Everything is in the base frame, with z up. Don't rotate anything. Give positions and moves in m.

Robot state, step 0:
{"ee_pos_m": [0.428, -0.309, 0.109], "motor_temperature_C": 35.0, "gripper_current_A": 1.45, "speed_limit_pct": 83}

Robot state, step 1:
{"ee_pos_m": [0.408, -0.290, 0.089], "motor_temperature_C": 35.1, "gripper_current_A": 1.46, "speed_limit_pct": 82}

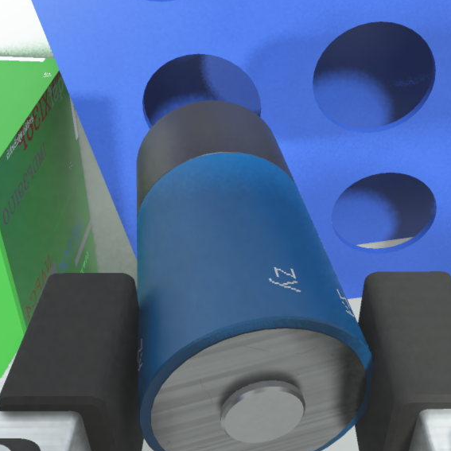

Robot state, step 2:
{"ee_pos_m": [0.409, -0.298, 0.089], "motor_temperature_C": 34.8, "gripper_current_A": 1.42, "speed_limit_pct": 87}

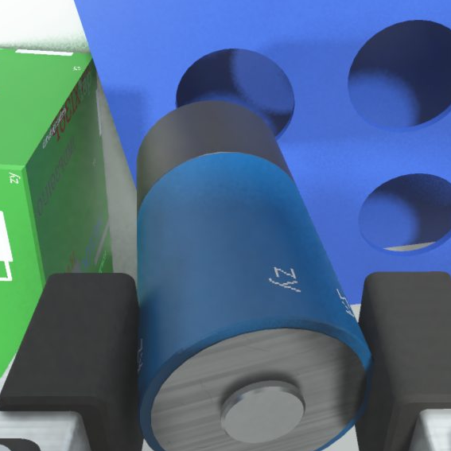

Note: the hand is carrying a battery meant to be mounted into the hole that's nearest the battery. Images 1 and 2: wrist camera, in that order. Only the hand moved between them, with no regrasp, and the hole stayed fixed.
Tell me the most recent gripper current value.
1.42 A
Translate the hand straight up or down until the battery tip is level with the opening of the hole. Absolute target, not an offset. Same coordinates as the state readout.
[0.409, -0.298, 0.062]
